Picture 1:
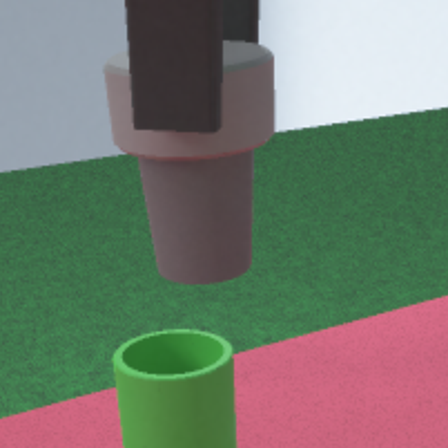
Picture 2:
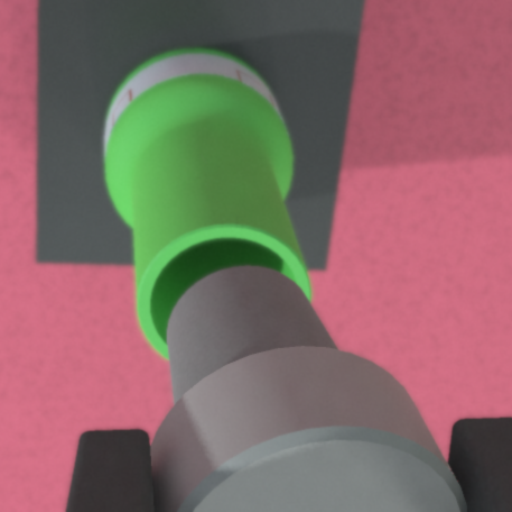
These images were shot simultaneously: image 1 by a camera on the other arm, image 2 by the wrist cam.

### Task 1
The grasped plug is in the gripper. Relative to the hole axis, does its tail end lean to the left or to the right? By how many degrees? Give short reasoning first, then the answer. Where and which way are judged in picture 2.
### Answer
Tip at (240, 330)
30 mm back along its center line: (287, 468)
If it were straight, that would be at (268, 468)
The difference has a component of 18.3 px to the right
At about 8.32 px/mm, that's 18.3 / 8.32 = 2.2 mm
Its tail end leans asin(2.2 / 30) = 4° that way, so its tip points to the left
So: Right, 4°

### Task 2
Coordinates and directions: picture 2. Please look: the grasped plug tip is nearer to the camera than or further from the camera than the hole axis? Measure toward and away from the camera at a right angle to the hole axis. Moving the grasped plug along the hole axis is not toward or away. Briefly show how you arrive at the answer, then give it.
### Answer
Picture 2: tip at (240, 330), hole at (224, 303)
Picture 1: tip at (204, 265), hole at (173, 352)
Let g be the gap along the axis, d the offset away from picture 2's camera, and s the offset to the right in picture 2
s ≈ 1.6 mm
In picture 2 it looks 4.2 mm out along the axis: 0.54 g + 0.84 d - 0.01 s = 4.2
In picture 1 it looks 19.4 mm out along the axis: 0.91 g + 0.03 d - 0.4 s = 19.4
Solving: g = 22.3 mm, d = -9.3 mm
So: Nearer

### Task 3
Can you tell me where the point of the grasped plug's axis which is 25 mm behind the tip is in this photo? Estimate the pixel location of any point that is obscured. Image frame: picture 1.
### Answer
(196, 155)

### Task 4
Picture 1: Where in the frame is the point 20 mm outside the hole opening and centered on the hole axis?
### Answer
(166, 274)

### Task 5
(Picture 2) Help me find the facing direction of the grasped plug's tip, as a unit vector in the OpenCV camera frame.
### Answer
[-0.13, -0.43, 0.89]

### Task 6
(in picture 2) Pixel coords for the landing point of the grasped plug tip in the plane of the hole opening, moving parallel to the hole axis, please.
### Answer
(225, 255)

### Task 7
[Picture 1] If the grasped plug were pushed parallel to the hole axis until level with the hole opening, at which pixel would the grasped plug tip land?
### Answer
(209, 353)
